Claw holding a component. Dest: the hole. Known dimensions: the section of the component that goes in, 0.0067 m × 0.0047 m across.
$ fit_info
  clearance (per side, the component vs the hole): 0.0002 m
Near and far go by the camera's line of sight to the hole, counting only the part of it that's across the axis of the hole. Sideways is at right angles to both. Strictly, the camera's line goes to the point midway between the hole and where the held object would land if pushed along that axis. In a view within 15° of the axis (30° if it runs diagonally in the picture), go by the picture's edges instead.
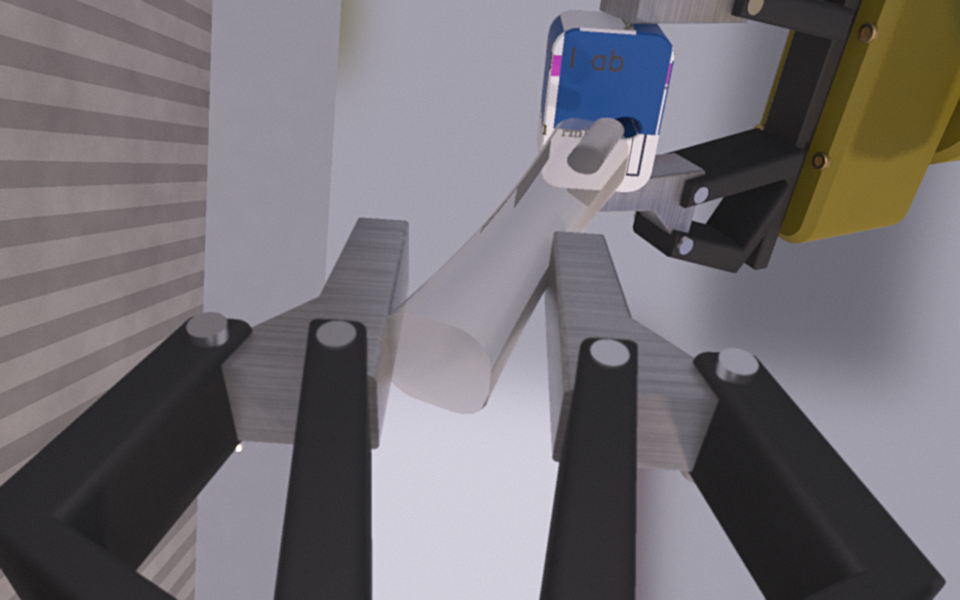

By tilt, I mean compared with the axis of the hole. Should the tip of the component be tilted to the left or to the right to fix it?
The tip should be tilted to the left.

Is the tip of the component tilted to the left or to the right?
The tip is tilted to the right.

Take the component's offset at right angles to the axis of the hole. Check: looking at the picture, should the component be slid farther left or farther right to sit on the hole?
Farther right

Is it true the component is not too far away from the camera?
Yes
